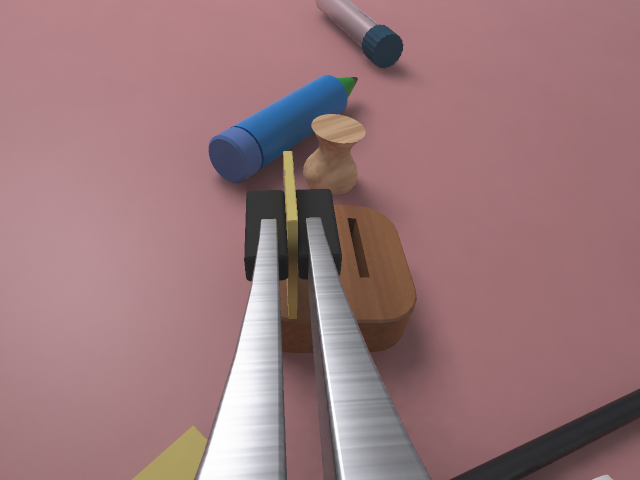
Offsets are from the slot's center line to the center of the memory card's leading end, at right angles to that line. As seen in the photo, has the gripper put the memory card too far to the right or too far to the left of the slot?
It has put it too far to the left.
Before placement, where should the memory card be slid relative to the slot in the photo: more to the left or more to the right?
It should be slid more to the right.
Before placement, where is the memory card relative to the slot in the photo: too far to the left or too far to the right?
It's too far to the left.
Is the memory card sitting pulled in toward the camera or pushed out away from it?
Pulled in toward the camera, 21.8 mm.
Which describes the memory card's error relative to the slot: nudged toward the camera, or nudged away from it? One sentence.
It's nudged toward the camera.
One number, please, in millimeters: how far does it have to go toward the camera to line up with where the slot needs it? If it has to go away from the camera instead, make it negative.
-21.8 mm
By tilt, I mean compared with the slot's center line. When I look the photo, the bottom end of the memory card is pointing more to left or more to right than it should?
right
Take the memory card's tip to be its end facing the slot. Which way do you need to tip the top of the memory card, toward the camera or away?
away
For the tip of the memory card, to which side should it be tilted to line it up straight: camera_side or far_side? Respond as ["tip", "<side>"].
["tip", "camera_side"]
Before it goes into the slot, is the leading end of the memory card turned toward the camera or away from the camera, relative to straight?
away
